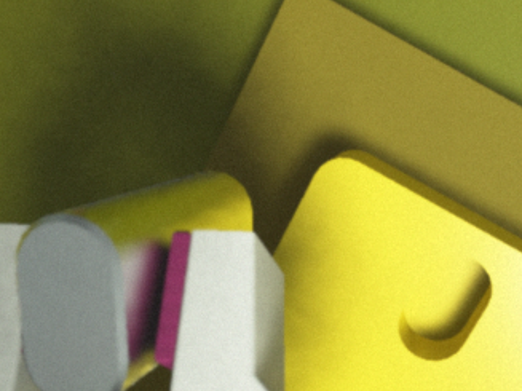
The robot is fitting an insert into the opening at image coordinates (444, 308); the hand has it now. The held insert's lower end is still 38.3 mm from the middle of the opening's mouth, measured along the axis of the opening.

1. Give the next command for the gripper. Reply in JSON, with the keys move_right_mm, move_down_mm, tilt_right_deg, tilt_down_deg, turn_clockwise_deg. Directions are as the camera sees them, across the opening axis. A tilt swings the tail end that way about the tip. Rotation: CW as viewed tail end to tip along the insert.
{"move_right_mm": 37.6, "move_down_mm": 23.1, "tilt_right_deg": 3, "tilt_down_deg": 2, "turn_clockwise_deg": 28}
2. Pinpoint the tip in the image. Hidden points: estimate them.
(216, 239)
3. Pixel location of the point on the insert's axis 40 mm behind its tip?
(97, 300)
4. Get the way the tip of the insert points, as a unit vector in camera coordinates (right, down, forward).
[0.16, -0.21, 0.96]
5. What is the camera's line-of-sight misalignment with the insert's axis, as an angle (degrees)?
24 deg
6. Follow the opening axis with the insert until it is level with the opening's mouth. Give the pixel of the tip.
(273, 201)
